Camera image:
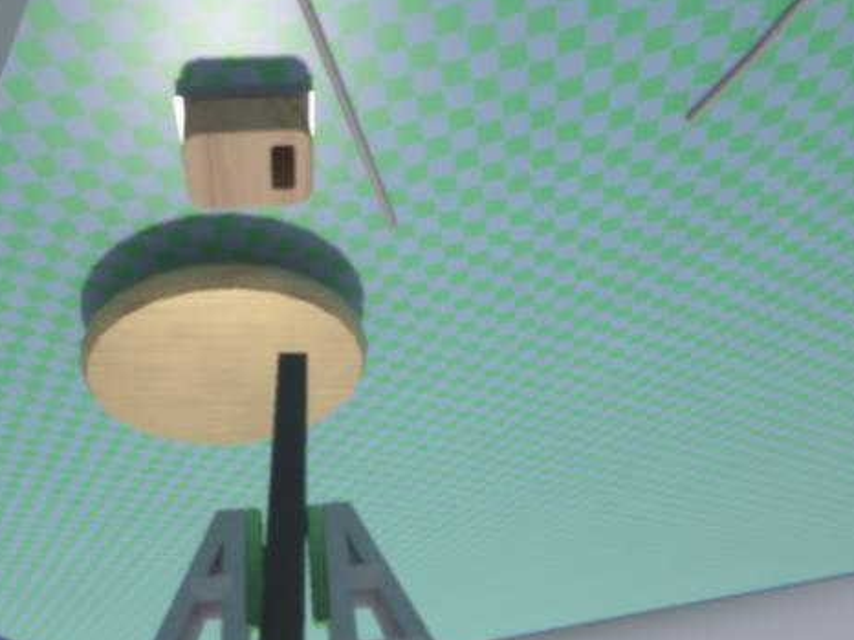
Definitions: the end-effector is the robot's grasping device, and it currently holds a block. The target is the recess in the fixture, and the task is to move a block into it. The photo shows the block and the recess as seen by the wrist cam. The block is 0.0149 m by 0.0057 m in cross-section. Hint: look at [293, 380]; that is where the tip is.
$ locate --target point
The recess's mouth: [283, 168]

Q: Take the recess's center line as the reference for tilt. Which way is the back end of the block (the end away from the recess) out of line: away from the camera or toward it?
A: Toward it

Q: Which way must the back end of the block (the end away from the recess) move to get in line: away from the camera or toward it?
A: Away from the camera

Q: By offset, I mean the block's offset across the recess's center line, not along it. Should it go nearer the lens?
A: No

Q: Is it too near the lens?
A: Yes
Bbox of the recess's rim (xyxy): [269, 144, 295, 190]
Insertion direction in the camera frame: [-0.11, -0.75, 0.65]
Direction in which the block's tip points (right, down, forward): [-0.02, -0.56, 0.83]
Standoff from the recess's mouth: 85.8 mm
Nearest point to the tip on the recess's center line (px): [311, 424]
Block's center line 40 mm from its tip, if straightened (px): [314, 595]
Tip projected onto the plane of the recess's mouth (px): [267, 118]
